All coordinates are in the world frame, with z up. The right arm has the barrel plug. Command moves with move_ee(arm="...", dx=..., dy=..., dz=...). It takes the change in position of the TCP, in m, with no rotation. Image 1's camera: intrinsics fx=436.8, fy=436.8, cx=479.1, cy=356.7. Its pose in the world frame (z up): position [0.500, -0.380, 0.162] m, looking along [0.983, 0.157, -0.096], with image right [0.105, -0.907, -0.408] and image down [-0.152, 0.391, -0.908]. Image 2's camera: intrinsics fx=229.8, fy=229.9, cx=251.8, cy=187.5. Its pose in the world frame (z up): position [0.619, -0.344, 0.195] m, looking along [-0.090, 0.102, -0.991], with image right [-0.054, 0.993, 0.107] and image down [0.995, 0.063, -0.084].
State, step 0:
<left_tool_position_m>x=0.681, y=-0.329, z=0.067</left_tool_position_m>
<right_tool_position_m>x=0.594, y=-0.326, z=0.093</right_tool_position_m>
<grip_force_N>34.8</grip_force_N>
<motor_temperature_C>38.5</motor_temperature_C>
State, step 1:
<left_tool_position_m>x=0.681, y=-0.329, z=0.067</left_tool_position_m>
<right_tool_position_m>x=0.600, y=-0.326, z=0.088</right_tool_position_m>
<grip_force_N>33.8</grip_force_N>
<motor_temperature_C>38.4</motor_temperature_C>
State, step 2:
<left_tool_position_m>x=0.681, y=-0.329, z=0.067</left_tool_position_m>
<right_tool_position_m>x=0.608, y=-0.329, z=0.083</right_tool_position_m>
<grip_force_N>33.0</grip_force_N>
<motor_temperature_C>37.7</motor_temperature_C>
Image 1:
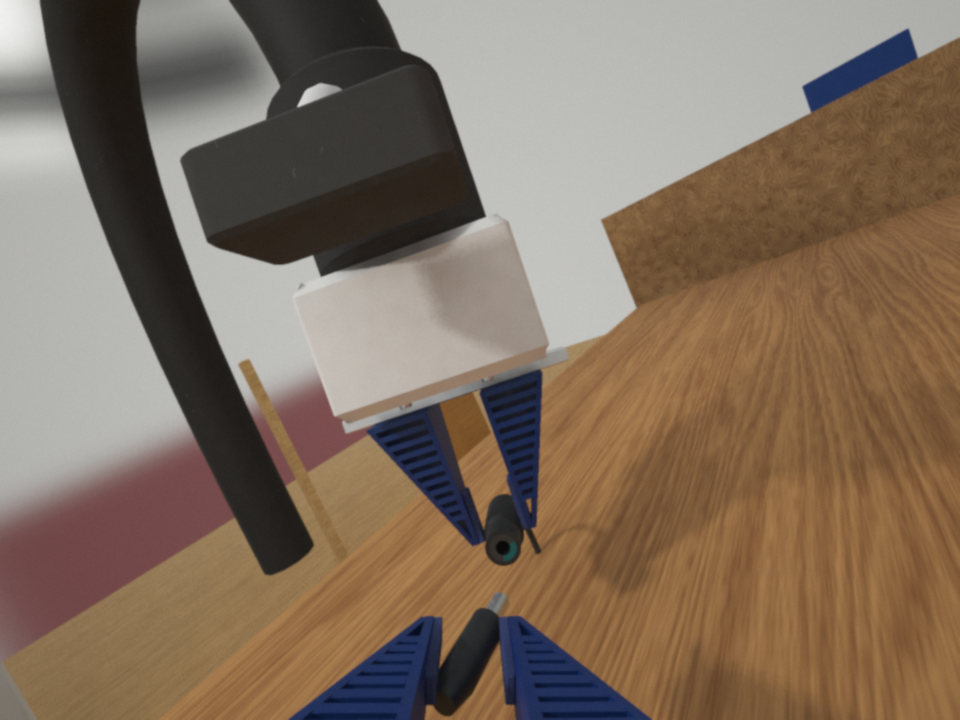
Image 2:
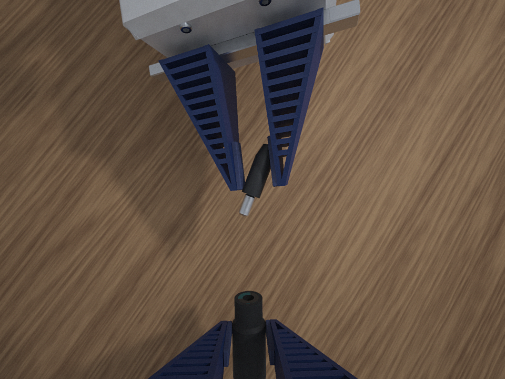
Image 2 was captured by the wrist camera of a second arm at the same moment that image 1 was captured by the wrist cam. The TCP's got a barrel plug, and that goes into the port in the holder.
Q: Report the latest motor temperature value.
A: 37.7 C
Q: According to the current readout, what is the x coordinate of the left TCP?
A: 0.681 m
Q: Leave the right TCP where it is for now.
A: move_ee(arm="right", dx=0.000, dy=0.000, dz=0.000)
